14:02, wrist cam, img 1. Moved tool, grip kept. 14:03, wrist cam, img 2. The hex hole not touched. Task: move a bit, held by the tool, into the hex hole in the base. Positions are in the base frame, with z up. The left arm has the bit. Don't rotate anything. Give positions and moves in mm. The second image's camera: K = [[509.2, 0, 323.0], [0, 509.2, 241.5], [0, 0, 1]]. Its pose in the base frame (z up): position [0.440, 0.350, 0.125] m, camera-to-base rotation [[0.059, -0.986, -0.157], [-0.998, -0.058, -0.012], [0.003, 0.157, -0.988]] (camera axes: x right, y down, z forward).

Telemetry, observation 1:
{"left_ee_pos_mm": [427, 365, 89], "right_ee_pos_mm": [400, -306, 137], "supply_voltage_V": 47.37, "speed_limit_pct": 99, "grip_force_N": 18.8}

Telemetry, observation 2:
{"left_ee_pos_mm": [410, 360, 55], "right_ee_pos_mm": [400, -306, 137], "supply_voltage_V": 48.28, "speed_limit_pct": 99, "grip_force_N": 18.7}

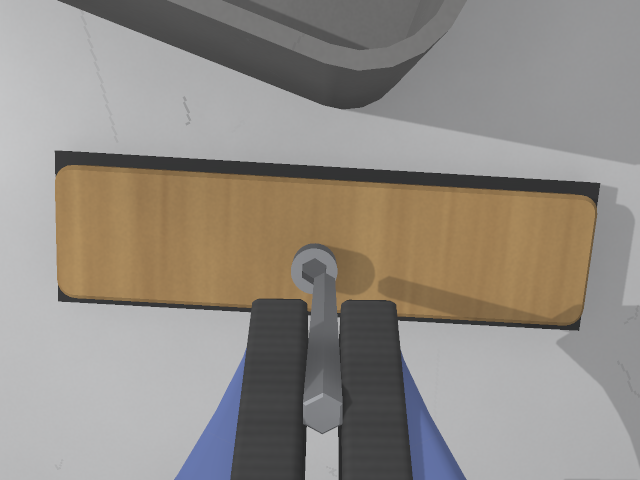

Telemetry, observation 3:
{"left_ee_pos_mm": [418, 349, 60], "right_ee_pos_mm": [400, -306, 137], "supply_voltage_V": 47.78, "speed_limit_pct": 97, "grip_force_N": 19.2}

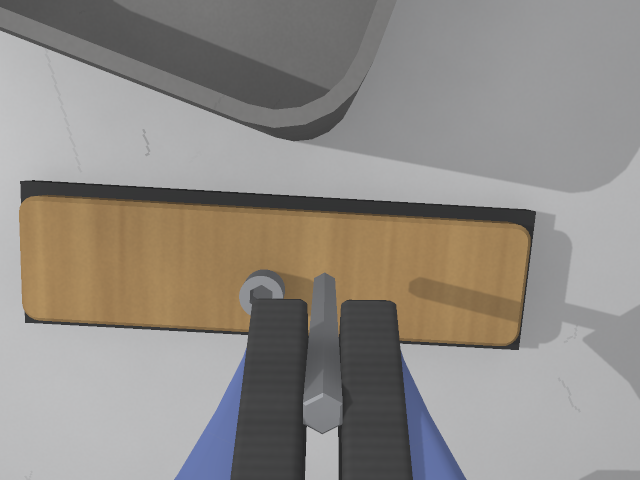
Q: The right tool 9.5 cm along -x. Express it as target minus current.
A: [-95, 0, 0]
